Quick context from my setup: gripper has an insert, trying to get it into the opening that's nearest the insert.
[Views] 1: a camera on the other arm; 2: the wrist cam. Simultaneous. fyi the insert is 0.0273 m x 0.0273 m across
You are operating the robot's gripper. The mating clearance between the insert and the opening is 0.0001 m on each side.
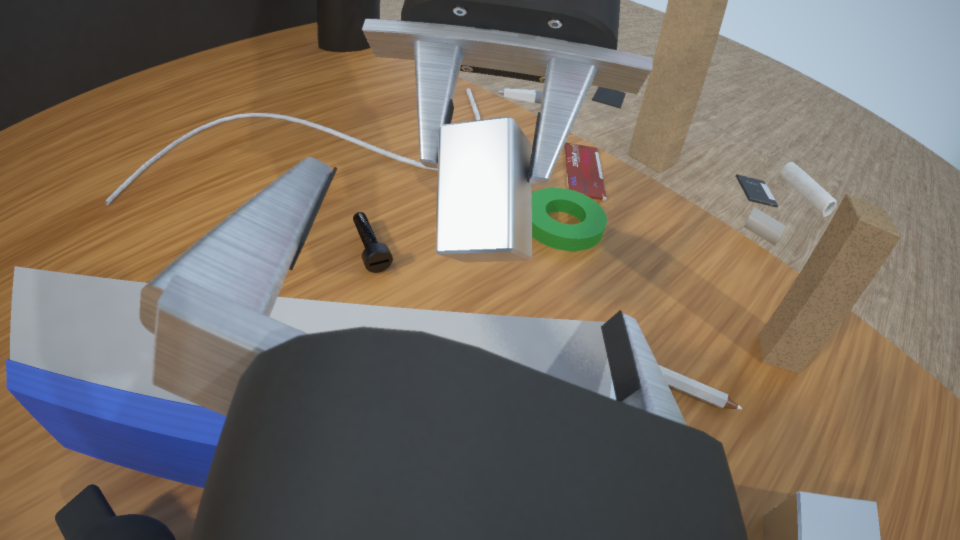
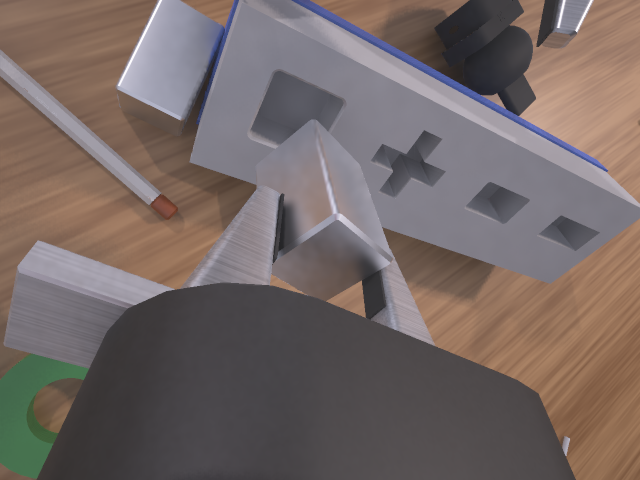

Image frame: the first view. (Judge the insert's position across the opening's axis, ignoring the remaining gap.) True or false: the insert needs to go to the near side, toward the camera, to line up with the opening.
True
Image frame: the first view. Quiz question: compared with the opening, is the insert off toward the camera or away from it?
Away from it
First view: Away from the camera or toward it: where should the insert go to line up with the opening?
Toward it
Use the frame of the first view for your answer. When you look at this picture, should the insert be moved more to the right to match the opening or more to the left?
right
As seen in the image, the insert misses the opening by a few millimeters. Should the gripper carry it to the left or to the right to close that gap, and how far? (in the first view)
To the right, 6.5 mm
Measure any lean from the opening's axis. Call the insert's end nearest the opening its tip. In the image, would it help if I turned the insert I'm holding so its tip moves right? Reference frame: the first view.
No
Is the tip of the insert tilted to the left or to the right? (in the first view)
The tip is tilted to the right.
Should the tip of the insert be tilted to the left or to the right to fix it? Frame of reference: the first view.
The tip should be tilted to the left.
